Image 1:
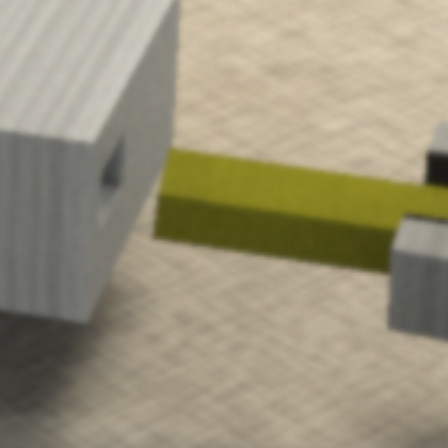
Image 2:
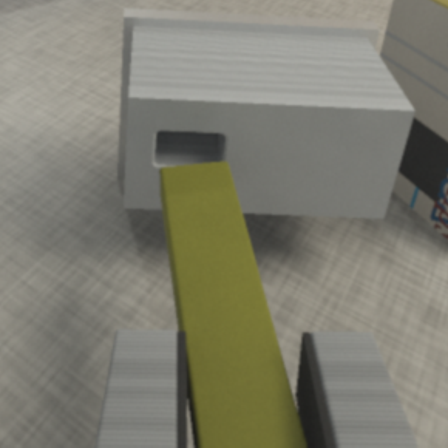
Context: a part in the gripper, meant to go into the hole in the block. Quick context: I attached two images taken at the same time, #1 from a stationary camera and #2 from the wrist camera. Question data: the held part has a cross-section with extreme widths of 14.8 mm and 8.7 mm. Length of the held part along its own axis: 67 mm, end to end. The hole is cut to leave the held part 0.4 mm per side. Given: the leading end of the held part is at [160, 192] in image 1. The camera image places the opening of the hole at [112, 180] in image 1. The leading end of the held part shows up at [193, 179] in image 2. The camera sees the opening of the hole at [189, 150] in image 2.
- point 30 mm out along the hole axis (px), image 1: [301, 207]
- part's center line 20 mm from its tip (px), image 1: [287, 212]
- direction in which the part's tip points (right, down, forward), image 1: [-0.98, -0.15, 0.13]
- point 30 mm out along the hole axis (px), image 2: [198, 259]
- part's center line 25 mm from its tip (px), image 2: [215, 283]
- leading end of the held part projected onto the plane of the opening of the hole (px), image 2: [192, 155]
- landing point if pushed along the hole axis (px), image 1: [112, 186]

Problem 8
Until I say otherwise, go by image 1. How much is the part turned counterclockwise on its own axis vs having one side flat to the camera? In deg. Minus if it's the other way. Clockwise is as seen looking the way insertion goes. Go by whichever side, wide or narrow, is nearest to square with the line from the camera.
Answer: 33

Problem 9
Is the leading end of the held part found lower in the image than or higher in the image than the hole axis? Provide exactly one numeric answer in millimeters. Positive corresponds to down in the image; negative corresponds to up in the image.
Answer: 1

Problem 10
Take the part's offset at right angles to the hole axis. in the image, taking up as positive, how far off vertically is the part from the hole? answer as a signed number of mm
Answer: -1 mm

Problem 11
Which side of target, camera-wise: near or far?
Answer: Far.

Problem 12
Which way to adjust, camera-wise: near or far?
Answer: Near.

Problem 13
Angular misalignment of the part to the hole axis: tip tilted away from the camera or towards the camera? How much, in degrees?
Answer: 7 deg towards

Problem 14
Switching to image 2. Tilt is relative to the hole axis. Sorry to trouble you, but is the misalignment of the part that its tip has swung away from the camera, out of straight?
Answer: No
